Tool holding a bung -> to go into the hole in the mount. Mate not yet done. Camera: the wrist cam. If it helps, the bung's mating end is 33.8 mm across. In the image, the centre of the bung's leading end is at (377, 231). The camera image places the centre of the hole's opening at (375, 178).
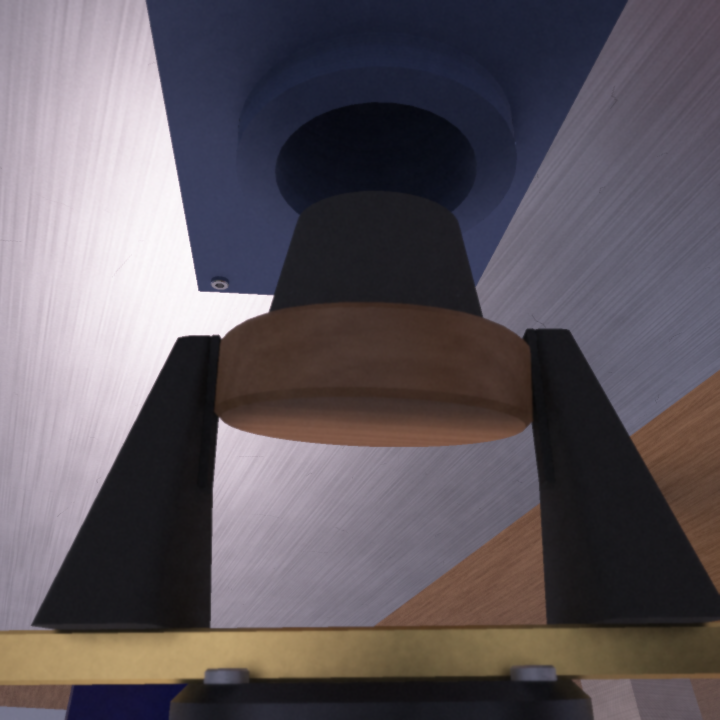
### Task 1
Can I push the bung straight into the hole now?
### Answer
No. Swing the bung's back end 3 degrees to the right and 10 degrees nearer to the camera, pivoting on its leading end. Then guide it straight in.
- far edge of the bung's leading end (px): (379, 262)
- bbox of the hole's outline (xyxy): [276, 102, 476, 236]
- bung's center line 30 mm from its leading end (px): (372, 411)
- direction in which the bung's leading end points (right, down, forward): [0.03, -0.96, 0.26]
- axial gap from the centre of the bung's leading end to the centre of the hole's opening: 11.0 mm
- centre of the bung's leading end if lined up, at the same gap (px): (377, 231)
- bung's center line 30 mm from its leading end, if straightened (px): (382, 401)
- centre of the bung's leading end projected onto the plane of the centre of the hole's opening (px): (376, 177)
